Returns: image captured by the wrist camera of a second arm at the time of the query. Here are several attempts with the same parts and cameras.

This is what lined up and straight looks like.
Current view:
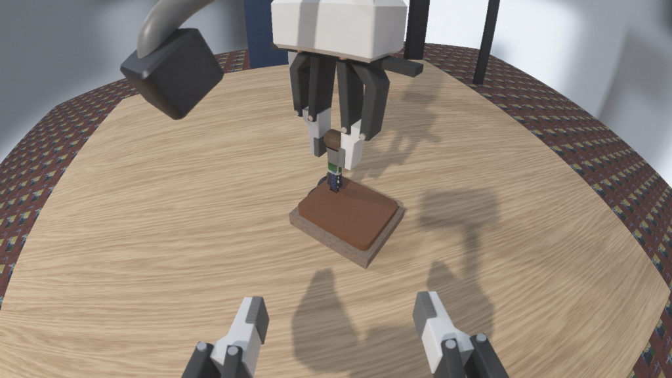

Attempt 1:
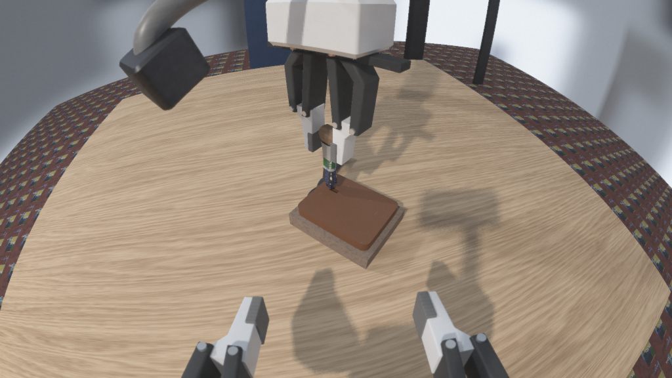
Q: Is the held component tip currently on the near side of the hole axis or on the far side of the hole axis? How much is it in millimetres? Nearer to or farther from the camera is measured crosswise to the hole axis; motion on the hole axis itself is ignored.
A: far side, 2 mm

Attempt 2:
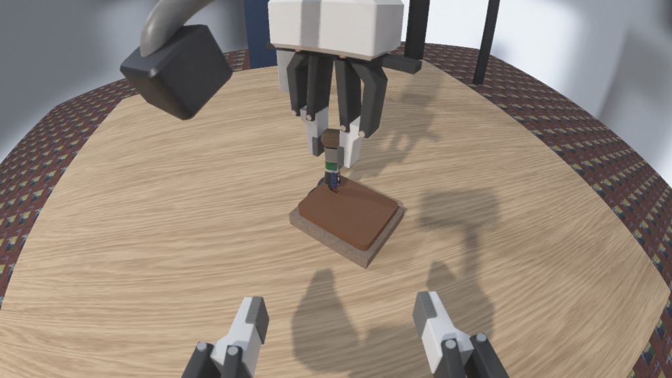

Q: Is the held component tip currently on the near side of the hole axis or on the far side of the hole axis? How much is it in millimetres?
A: far side, 1 mm
